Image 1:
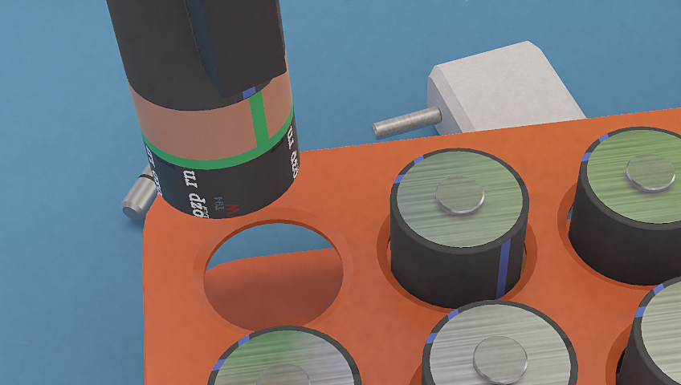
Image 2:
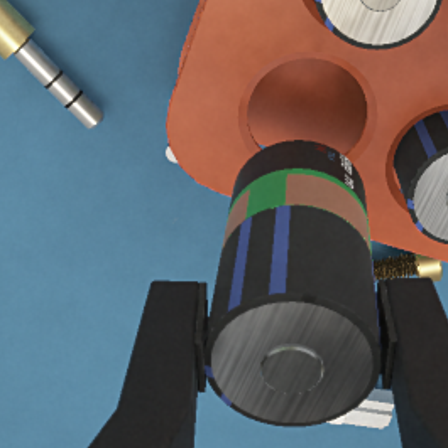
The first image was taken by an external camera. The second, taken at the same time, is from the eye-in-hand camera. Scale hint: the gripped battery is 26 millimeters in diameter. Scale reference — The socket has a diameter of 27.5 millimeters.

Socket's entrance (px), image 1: (272, 269)
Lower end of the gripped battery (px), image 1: (227, 166)
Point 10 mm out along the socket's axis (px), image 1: (268, 238)
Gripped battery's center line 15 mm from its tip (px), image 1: (214, 103)
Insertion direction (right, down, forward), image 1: [0.04, 0.64, 0.76]
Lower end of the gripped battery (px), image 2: (298, 199)
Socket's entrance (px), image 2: (308, 117)
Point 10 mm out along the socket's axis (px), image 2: (310, 136)
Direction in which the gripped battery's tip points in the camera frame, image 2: [0.06, -0.40, 0.92]
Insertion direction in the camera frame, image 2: [0.00, -0.40, 0.92]
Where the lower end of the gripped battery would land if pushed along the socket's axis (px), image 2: (292, 136)
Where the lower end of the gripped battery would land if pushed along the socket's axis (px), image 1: (244, 266)
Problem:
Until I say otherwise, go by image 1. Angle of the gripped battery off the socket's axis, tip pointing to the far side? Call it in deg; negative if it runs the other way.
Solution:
-4
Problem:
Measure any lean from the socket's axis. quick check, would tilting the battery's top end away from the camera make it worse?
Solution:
yes
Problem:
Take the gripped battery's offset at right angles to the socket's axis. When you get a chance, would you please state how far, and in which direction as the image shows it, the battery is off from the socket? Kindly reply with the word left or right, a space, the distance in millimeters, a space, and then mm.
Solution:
left 5.4 mm
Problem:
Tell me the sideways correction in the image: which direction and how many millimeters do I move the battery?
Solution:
Right, 5.4 mm
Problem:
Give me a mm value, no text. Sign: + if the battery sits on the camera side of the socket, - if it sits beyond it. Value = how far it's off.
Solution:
-2.0
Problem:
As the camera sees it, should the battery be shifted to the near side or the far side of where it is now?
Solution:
the near side
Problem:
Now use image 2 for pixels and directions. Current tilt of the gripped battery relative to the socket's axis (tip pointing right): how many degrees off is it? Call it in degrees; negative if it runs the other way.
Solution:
+4
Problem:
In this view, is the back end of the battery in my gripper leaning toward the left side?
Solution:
Yes
